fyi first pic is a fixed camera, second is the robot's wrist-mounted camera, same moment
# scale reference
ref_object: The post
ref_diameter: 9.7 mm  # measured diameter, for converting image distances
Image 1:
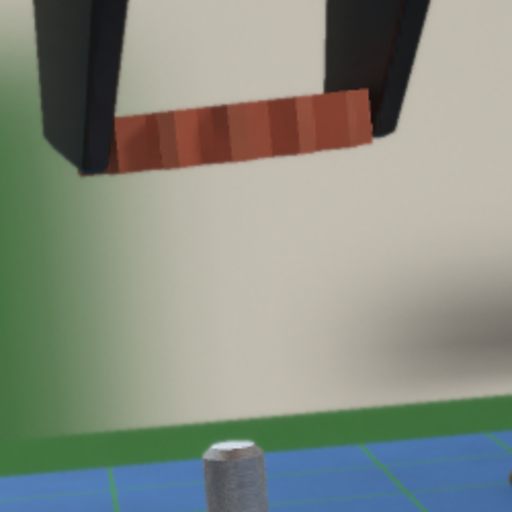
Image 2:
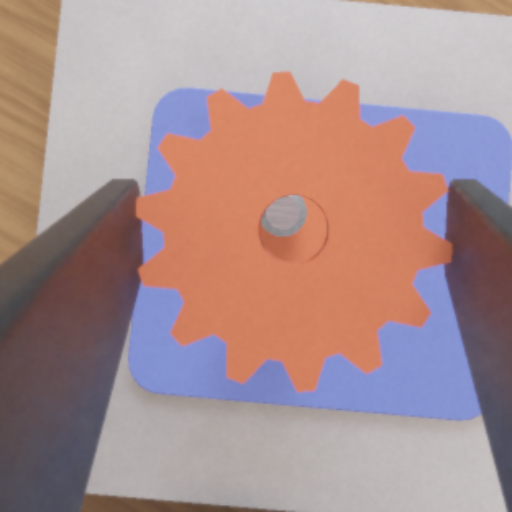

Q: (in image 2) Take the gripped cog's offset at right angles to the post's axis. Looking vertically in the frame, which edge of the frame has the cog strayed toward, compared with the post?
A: The bottom edge
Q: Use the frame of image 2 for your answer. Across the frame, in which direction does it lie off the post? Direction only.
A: right
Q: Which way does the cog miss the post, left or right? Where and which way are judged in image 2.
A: right
